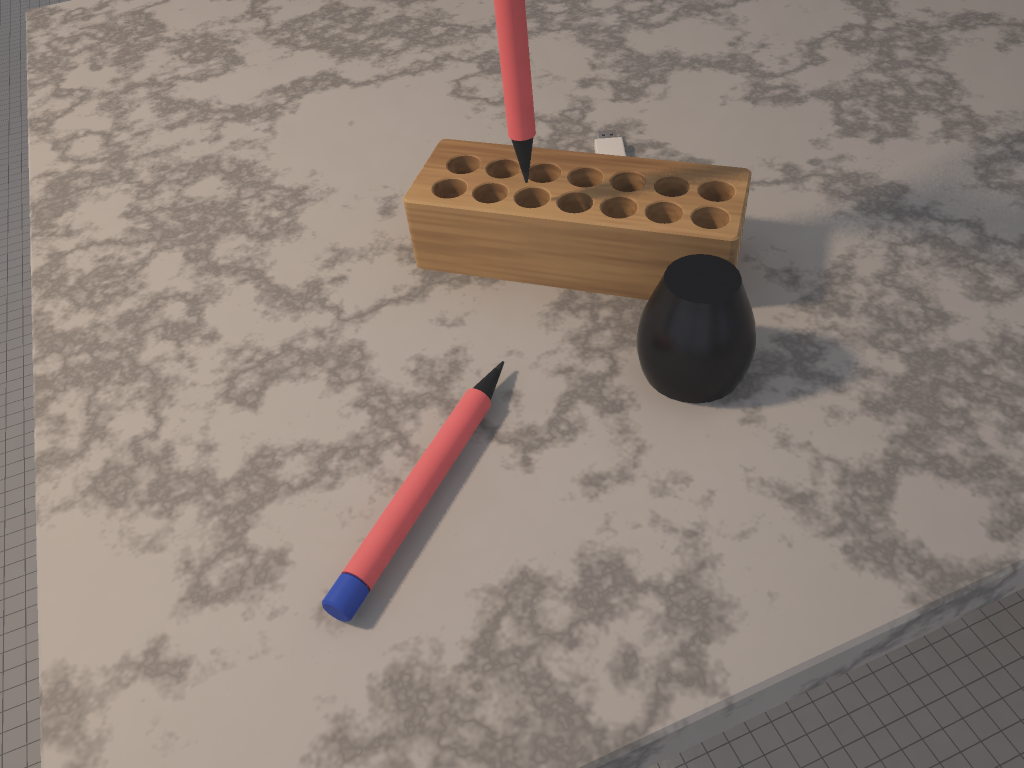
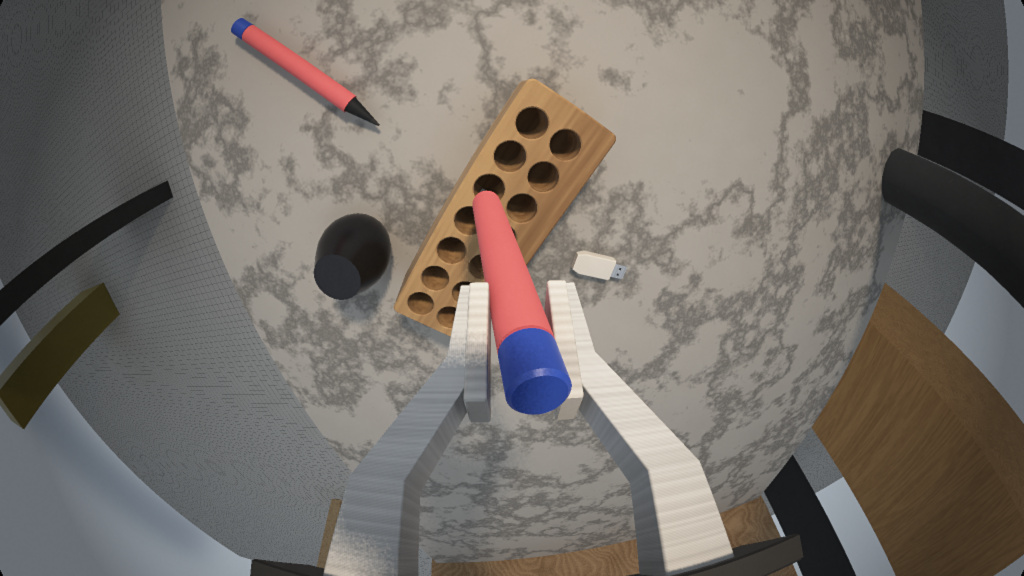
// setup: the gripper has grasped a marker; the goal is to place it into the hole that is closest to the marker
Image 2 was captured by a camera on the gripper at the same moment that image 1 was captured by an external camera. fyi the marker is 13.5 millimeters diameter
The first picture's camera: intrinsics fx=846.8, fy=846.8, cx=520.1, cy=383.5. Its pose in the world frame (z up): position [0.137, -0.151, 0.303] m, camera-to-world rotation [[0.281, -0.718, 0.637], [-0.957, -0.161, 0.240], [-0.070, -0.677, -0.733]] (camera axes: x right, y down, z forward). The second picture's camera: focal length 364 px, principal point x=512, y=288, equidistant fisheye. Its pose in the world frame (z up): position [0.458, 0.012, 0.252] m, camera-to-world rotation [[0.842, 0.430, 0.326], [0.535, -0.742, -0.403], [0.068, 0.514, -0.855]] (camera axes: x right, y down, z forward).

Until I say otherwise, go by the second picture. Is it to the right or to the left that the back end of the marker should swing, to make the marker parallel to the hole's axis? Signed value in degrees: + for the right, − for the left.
-5
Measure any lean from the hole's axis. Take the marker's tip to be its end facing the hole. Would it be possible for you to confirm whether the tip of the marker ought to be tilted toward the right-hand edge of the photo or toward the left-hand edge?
It ought to be tilted toward the right-hand edge.
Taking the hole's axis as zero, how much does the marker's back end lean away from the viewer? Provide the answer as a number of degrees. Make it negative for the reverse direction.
0
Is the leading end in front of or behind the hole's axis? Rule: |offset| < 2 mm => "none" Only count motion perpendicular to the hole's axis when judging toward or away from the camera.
in front
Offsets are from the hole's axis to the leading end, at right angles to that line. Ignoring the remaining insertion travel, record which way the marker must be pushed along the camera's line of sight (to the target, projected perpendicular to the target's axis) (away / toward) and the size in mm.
Away, 3.3 mm
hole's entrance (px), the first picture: x=532, y=196
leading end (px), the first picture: x=526, y=182
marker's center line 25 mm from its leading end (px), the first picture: x=522, y=136
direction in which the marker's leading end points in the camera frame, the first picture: [0.09, 0.73, 0.68]
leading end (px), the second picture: x=482, y=189
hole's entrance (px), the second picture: x=489, y=189
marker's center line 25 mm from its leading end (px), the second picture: x=486, y=203
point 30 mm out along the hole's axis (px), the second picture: x=489, y=205
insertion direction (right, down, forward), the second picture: [-0.07, -0.51, 0.86]
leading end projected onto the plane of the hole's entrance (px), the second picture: x=482, y=184
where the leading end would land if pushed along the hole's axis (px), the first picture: x=528, y=202
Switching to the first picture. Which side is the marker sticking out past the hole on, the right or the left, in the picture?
left
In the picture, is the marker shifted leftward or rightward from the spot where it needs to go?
It's shifted leftward.
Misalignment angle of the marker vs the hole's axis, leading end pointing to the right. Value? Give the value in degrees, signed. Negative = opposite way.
+1
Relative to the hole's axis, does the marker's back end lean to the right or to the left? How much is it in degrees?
left, 1°
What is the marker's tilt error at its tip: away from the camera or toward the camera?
The tip is off by 5° toward the camera.
